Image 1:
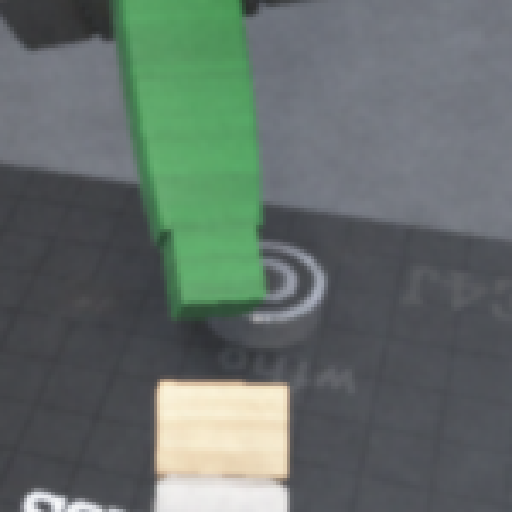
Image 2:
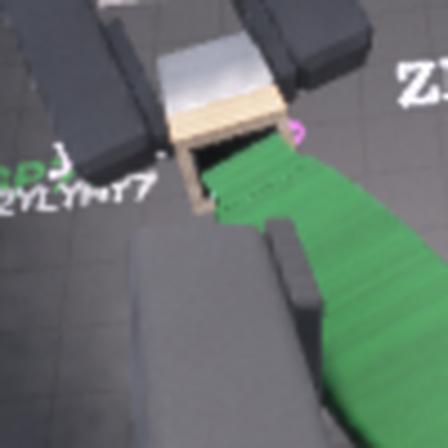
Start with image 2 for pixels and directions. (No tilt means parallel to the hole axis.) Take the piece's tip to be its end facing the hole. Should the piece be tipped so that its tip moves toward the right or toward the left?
Its tip should move toward the right.
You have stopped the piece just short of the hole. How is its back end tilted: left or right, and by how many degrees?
Right, 8°
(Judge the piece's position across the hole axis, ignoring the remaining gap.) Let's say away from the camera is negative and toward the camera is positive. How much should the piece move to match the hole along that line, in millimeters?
-1.9 mm
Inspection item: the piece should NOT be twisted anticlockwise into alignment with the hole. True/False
True
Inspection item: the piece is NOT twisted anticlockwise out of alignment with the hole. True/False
False
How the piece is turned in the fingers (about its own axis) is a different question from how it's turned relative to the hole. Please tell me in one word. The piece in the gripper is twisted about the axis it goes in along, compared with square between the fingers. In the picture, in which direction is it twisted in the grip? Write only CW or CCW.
CCW
